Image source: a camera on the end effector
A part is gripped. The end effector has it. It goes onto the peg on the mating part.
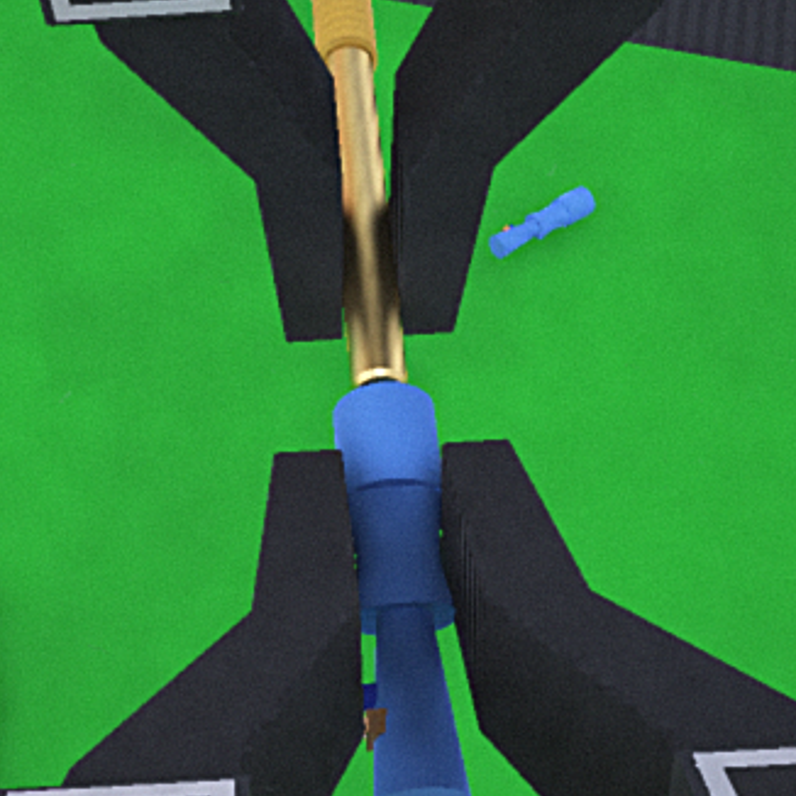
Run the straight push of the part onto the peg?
Yes. It's lined up and straight, so push it straight on.
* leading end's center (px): (383, 410)
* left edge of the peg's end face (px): (356, 393)
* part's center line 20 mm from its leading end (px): (398, 564)
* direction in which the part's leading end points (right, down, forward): [-0.05, -0.87, 0.49]
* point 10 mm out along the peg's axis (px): (387, 462)
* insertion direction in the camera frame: [-0.05, -0.87, 0.50]
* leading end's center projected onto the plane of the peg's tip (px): (381, 390)
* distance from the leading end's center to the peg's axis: 0.1 mm
